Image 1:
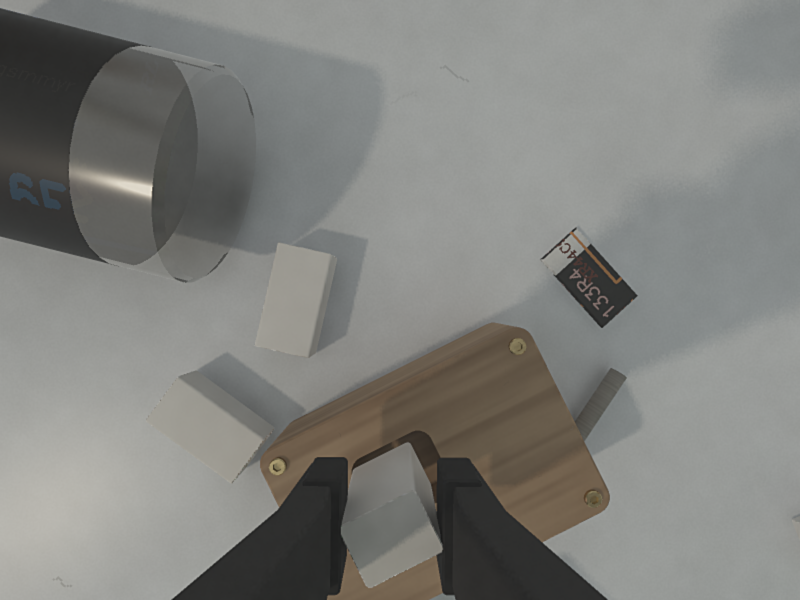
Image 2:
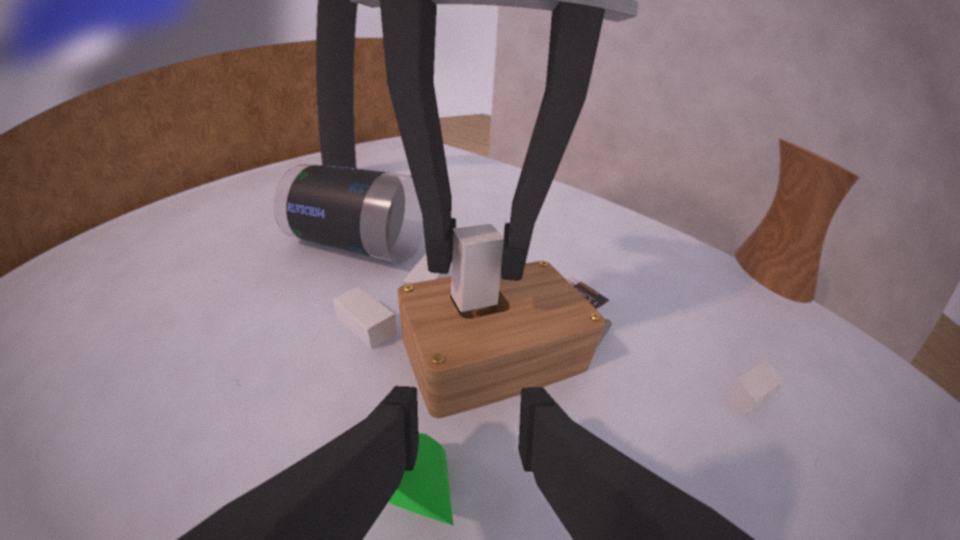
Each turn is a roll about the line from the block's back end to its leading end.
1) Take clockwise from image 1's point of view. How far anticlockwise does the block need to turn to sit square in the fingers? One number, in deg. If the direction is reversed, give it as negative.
-27
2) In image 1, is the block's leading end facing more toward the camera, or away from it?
Away
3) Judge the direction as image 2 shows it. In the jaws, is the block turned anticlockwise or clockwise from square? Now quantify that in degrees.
27° anticlockwise
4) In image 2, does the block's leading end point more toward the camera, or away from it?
Away
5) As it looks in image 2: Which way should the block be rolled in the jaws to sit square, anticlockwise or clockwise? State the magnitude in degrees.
27° clockwise
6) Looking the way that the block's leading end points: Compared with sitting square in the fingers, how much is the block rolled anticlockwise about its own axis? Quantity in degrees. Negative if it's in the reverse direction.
27
